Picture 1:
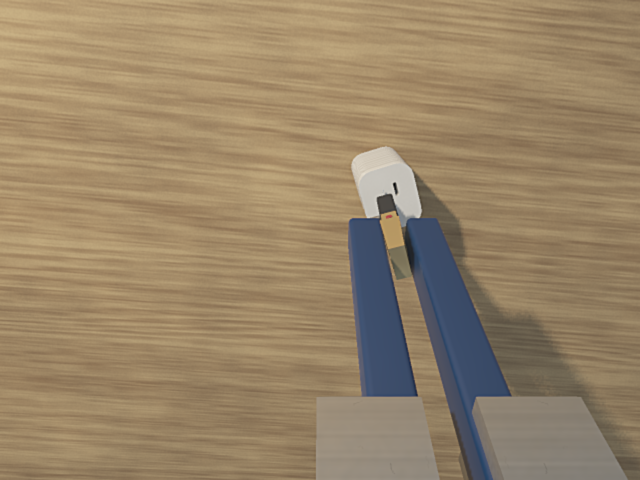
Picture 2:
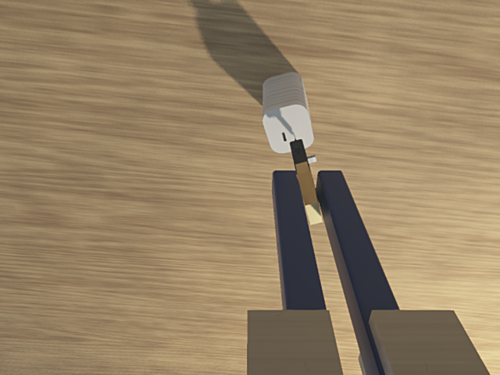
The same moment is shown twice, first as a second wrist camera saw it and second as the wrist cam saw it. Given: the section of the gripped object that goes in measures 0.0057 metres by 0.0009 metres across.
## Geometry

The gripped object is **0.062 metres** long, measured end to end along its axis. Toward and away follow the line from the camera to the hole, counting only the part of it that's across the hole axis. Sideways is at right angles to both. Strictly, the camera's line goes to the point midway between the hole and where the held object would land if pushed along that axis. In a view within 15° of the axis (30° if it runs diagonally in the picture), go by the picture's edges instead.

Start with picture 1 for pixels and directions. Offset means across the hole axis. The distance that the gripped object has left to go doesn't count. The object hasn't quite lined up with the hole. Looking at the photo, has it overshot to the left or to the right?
It has overshot to the left.

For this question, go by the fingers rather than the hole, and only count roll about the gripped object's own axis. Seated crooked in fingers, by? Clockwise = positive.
-17°

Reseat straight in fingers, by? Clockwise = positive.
+17°

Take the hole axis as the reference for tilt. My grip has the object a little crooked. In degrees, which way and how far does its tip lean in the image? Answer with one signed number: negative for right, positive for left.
-5°
